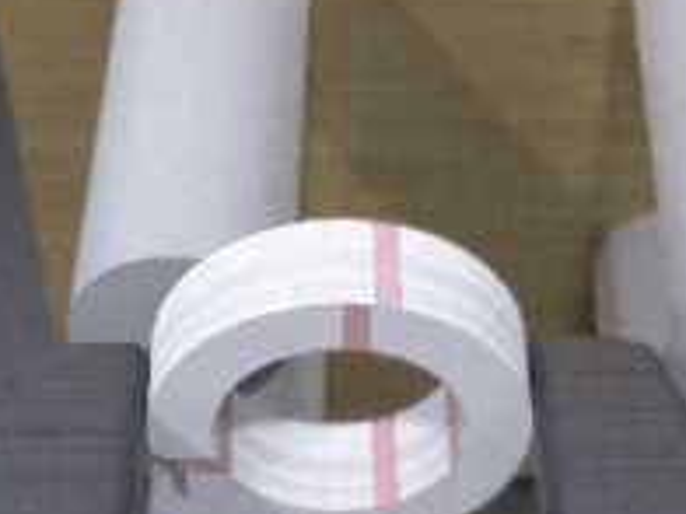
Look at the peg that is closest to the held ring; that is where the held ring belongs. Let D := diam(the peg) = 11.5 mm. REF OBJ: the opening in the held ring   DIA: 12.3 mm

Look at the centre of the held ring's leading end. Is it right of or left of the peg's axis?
Right

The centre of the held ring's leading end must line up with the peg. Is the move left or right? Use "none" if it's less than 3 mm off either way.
Left

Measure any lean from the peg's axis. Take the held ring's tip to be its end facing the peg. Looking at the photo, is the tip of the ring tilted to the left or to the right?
To the left.

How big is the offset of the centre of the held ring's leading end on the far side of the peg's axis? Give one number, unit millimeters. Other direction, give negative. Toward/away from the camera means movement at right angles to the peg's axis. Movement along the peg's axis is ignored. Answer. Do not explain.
-3

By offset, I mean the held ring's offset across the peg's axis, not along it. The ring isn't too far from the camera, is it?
No, it isn't.
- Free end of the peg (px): (178, 335)
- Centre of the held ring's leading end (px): (337, 347)
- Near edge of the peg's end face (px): (181, 256)
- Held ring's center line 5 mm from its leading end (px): (339, 425)
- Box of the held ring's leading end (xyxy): [152, 216, 522, 461]
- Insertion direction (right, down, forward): [0.04, -0.73, 0.68]
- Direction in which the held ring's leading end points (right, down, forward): [0.00, -0.75, 0.66]
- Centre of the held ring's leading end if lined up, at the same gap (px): (174, 369)
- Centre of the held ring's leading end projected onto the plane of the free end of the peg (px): (338, 312)
